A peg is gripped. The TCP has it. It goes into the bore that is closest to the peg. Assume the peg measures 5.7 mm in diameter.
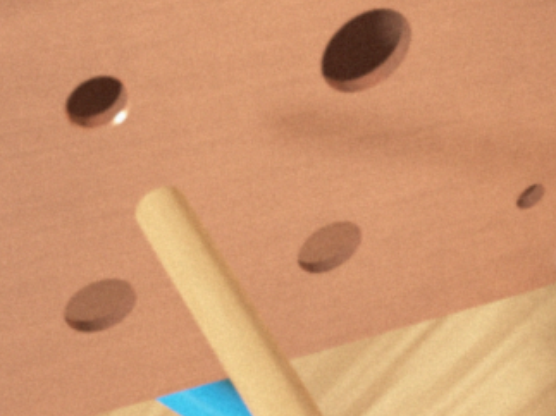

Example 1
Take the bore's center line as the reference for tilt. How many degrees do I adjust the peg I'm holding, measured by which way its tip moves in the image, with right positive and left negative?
2°
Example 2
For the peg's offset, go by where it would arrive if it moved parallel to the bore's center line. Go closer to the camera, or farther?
Farther.
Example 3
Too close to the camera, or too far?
Too close.
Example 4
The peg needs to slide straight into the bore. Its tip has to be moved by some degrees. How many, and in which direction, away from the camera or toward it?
4 degrees, toward the camera.
